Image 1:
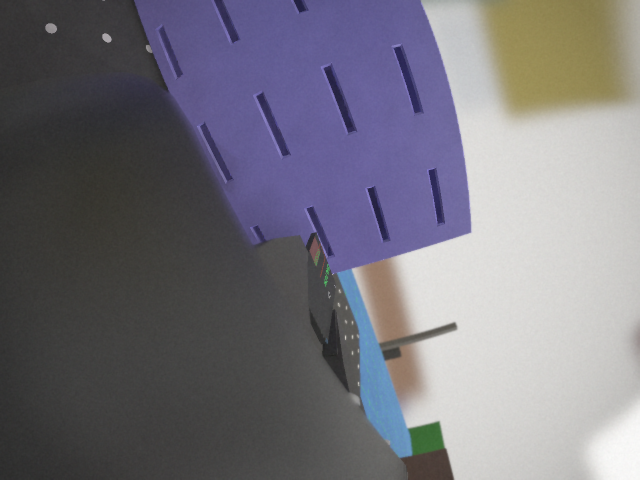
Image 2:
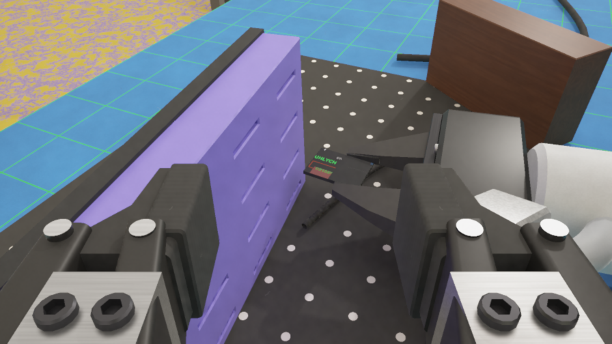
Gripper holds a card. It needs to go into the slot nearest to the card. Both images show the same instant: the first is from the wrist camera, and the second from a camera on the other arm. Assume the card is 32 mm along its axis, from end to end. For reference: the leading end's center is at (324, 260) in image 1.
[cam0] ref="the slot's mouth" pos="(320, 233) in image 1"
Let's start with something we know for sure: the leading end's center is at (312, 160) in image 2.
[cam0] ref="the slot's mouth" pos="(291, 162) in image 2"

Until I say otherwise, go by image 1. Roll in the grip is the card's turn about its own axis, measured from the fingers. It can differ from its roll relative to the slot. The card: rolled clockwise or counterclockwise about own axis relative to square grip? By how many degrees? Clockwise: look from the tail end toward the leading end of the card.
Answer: 0°
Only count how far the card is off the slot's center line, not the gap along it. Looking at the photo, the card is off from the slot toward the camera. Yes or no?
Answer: No
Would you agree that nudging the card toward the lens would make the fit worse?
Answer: No
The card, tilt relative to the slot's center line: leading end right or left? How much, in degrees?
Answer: right, 5°
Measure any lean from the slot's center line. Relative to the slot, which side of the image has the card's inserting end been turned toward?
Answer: Right
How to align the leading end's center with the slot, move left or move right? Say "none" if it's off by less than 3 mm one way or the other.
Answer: none
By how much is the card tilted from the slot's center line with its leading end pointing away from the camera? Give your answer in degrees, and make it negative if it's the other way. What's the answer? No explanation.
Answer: +6
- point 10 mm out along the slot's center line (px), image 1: (319, 247)
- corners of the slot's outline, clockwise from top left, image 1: (306, 209), (311, 207), (333, 256), (327, 257)
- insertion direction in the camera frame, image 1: [0.03, -0.54, 0.84]
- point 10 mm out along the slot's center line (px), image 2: (308, 166)
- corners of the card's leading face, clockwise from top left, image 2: (321, 147), (321, 150), (302, 173), (303, 170)
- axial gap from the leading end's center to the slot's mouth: 10 mm
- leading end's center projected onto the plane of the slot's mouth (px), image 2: (295, 157)
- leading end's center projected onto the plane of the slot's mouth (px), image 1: (325, 245)
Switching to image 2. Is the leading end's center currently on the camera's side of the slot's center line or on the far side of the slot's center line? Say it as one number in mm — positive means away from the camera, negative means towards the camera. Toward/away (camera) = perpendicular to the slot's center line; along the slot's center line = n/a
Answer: +4
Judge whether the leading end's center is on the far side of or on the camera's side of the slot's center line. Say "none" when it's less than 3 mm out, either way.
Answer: far side
